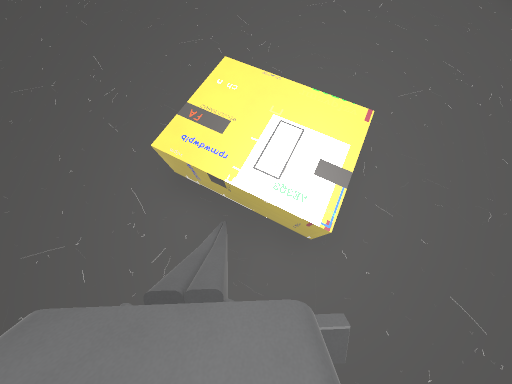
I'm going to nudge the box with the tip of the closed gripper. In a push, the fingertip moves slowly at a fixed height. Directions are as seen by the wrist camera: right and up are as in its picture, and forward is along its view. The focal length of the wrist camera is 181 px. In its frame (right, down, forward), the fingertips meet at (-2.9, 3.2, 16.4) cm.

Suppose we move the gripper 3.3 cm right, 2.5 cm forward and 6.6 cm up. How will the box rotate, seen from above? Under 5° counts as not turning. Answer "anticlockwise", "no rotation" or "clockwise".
no rotation

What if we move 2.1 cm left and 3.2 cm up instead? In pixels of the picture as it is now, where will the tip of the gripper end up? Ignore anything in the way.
(201, 192)
